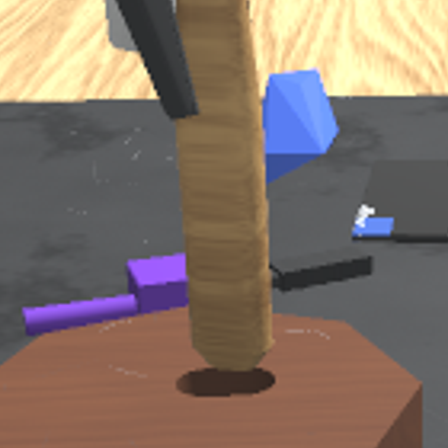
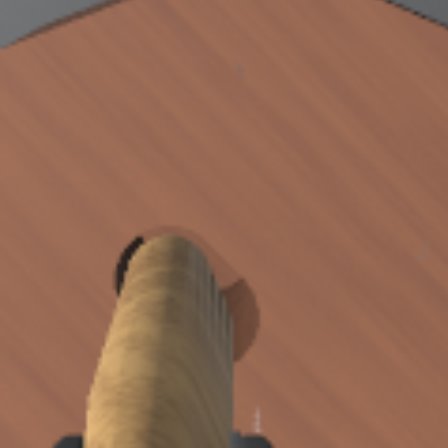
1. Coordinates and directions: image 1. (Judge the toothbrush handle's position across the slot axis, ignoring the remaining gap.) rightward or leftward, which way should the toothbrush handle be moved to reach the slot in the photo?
leftward
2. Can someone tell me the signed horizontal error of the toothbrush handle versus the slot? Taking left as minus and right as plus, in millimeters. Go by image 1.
+2 mm
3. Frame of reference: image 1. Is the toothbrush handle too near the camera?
Yes
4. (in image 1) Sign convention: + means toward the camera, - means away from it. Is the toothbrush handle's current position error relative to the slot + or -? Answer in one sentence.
The error is +.
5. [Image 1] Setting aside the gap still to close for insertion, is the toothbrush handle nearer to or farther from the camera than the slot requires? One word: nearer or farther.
nearer
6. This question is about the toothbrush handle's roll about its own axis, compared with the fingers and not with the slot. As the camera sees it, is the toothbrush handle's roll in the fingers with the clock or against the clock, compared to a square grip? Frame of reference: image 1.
against the clock
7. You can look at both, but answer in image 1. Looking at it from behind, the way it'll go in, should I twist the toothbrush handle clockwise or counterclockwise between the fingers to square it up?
clockwise
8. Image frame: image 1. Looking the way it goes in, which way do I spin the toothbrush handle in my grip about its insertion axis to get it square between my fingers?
Clockwise
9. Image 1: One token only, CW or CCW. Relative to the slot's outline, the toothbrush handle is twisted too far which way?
CW
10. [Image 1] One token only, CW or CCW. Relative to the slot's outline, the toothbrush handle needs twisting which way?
CCW
